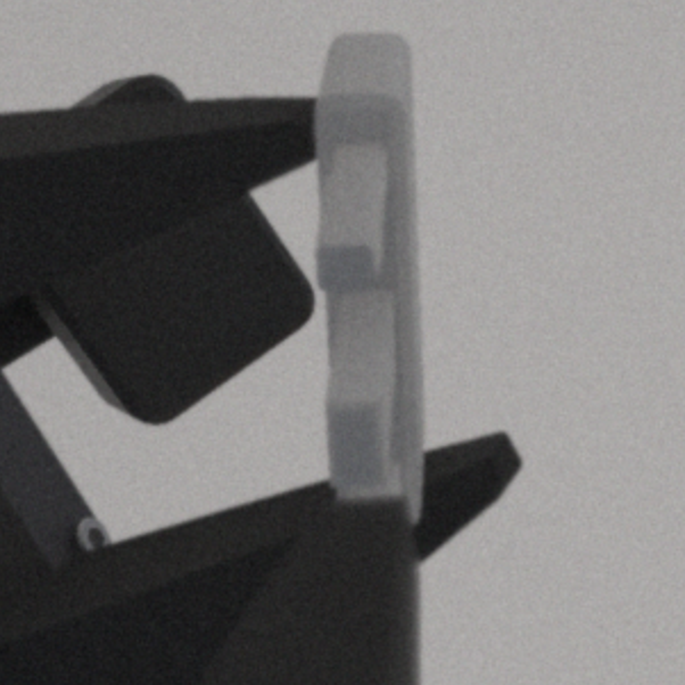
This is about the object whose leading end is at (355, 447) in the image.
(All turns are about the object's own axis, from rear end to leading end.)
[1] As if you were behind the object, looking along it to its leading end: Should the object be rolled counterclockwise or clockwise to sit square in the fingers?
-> clockwise
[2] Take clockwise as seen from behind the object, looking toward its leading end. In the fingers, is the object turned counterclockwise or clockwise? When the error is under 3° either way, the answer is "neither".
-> counterclockwise
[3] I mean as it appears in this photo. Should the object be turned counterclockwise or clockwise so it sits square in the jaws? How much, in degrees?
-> 27° counterclockwise
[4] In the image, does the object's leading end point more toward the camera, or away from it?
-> toward
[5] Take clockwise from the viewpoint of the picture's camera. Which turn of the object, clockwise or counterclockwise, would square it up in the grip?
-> counterclockwise
